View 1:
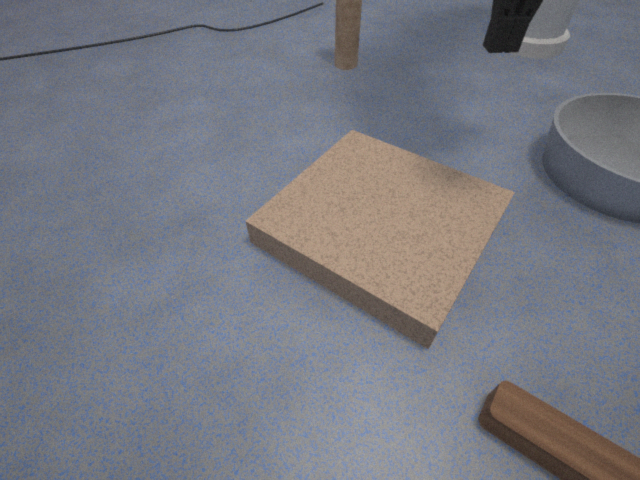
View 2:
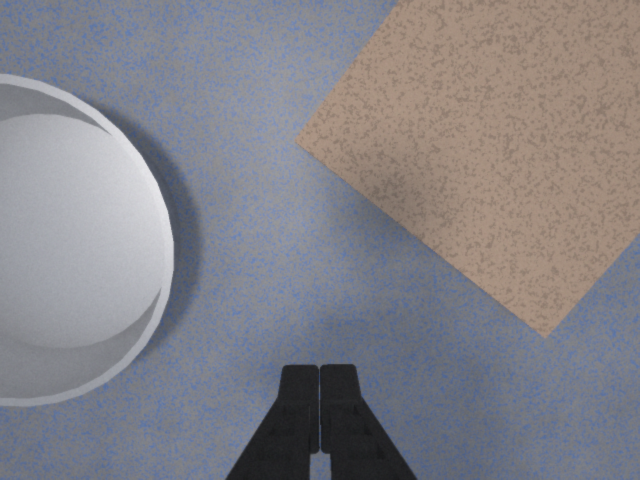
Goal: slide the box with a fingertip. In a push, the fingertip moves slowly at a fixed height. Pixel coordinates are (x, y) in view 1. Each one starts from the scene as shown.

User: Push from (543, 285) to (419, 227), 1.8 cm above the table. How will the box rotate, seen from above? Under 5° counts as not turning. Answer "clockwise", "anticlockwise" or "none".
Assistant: none

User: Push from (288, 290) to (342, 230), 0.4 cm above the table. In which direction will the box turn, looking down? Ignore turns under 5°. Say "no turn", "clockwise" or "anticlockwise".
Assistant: clockwise

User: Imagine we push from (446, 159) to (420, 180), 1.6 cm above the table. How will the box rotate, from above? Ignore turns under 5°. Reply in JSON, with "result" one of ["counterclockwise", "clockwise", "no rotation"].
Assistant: {"result": "no rotation"}

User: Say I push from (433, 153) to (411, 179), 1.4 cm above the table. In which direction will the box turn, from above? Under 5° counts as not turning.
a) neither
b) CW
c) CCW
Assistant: a

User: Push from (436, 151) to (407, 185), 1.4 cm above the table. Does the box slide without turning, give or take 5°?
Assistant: Yes.

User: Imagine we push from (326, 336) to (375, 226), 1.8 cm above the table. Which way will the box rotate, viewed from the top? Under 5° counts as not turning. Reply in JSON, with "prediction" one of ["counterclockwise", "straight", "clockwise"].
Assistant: {"prediction": "straight"}

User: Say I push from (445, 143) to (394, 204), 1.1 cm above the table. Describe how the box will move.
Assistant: It slides along with almost no turn.
